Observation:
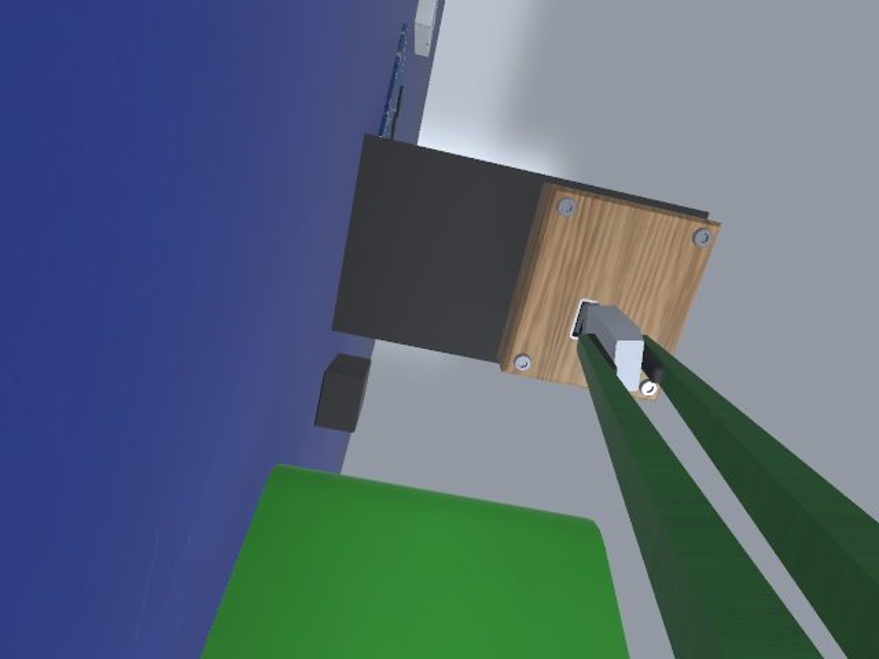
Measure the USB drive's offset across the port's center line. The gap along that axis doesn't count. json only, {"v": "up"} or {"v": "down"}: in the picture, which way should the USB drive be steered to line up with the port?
{"v": "down"}
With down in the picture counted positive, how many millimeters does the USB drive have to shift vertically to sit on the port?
1.3 mm
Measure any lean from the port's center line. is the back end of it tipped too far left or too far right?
left
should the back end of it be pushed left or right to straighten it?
right
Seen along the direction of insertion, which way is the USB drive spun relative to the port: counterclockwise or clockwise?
It's spun counterclockwise.
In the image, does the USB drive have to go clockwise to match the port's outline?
Yes.
